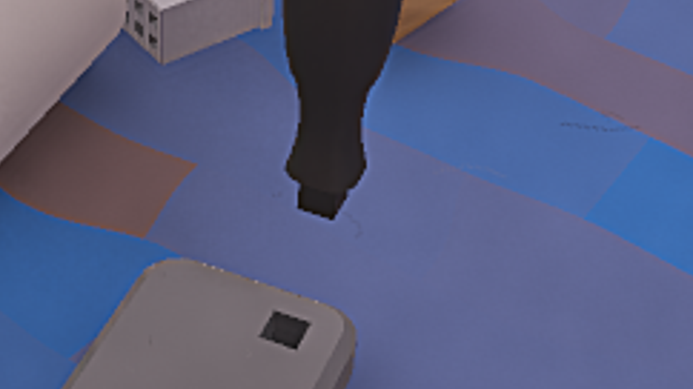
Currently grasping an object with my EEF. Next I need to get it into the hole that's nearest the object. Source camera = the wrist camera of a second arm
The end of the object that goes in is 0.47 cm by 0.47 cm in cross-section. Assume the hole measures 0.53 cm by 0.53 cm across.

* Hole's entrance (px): [285, 329]
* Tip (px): [322, 203]
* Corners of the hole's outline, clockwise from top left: [274, 310], [311, 322], [296, 349], [258, 337]
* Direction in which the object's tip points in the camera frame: [-0.09, 0.70, 0.71]
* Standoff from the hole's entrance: 22.6 mm
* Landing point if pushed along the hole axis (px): [309, 330]
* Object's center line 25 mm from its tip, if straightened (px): [339, 36]
